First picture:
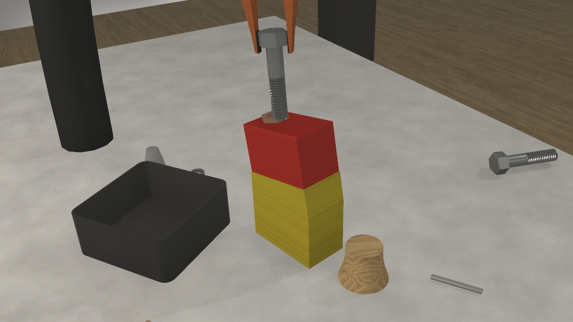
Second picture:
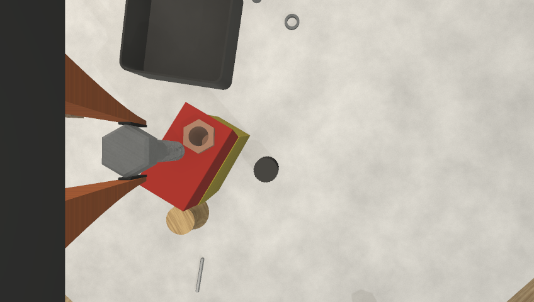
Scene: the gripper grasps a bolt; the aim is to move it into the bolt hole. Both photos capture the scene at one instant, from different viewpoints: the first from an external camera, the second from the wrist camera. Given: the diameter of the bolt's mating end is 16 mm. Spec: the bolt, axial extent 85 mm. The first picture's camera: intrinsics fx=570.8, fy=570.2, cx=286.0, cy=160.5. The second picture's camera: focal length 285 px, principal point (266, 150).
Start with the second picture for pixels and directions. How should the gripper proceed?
Swing the bolt's tail end 4° toward the top of the picture, pivoting on its tip. Move the bolt 18 mm toward the top of the picture and 13 mm to the near side. Then guide it straight in.
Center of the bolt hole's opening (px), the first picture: (274, 114)
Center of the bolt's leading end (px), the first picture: (280, 118)
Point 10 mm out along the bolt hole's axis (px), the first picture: (273, 105)
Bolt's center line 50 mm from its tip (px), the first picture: (275, 67)
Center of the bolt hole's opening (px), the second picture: (198, 136)
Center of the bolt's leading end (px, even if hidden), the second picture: (175, 151)
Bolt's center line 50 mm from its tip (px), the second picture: (150, 151)
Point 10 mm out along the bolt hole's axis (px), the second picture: (195, 134)
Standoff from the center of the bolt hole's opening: 2 mm
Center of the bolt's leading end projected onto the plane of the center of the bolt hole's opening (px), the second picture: (176, 151)
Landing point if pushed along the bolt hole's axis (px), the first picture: (280, 120)

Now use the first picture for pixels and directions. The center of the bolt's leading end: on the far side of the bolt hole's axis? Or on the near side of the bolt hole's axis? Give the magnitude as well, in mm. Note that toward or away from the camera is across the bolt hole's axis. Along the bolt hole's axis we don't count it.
Near side, 21 mm

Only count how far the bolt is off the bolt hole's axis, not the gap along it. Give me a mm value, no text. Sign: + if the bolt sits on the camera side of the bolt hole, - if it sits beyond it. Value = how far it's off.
21
